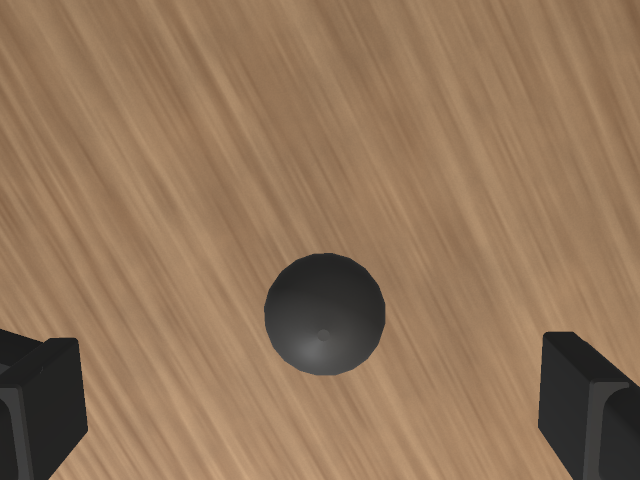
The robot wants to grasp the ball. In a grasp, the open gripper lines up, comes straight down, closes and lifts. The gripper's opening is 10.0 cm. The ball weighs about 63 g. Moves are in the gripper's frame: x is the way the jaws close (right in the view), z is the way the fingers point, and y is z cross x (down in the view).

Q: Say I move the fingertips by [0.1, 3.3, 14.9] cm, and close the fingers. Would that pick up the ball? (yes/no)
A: yes

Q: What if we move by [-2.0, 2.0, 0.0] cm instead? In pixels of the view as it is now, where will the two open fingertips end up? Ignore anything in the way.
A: [7, 467] and [444, 465]

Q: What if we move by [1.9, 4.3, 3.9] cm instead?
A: [216, 460] and [551, 459]

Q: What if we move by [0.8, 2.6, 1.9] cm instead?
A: [157, 446] and [540, 443]

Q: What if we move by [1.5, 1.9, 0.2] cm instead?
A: [160, 459] and [600, 457]

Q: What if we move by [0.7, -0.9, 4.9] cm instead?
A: [174, 286] and [507, 281]

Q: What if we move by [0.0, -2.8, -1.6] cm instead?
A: [32, 284] and [578, 276]

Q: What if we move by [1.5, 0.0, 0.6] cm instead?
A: [161, 373] and [599, 369]
